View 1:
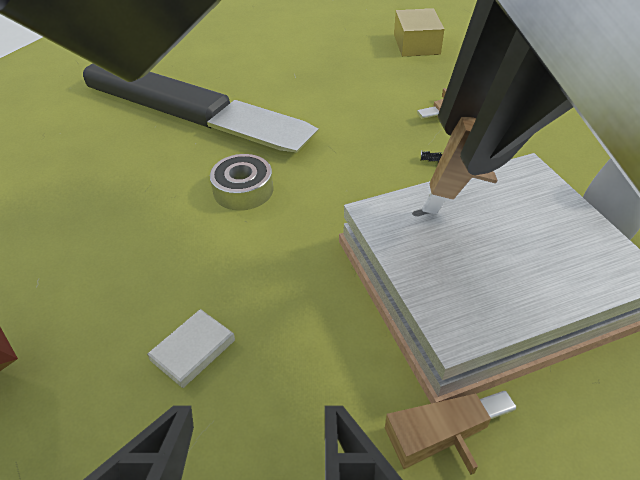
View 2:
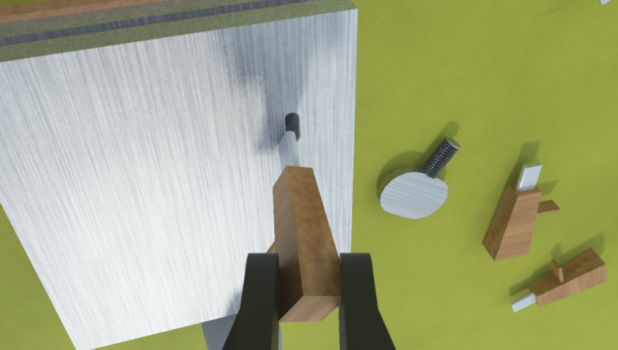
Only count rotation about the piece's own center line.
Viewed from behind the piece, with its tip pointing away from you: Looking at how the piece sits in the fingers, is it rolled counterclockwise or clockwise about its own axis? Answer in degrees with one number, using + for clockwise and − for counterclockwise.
22.2

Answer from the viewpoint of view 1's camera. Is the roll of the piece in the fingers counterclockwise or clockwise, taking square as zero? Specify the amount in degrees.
22.2 deg clockwise

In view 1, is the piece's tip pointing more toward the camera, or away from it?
away
